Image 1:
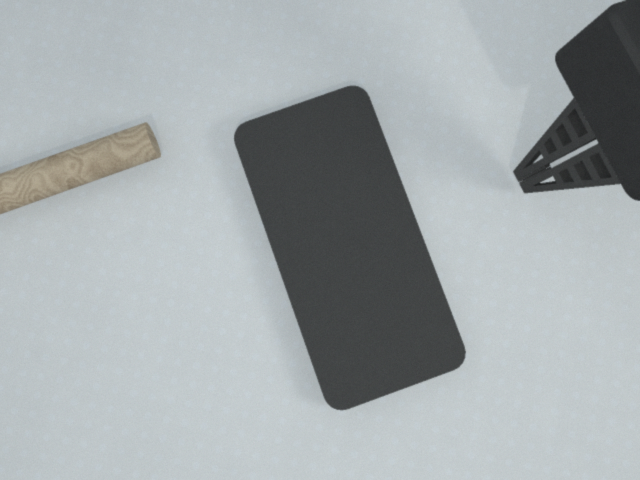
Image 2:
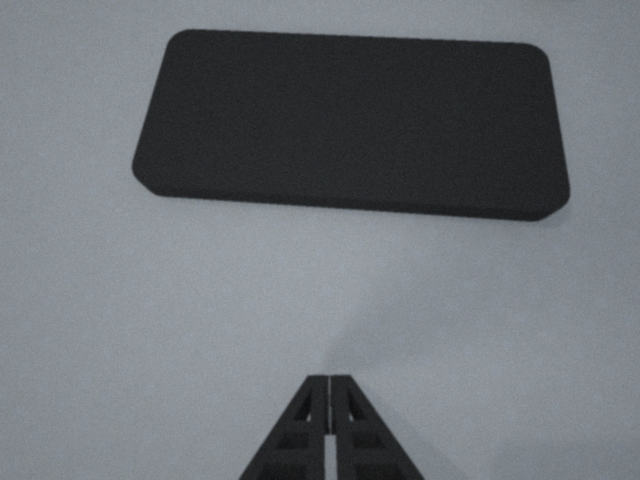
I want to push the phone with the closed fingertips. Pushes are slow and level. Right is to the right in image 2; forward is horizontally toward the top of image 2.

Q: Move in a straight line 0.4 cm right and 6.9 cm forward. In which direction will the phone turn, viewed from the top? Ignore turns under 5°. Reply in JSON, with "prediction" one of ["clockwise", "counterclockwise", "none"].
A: {"prediction": "none"}

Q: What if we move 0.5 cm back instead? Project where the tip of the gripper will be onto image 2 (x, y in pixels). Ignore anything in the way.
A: [329, 404]

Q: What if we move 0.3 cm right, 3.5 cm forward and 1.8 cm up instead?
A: [341, 234]
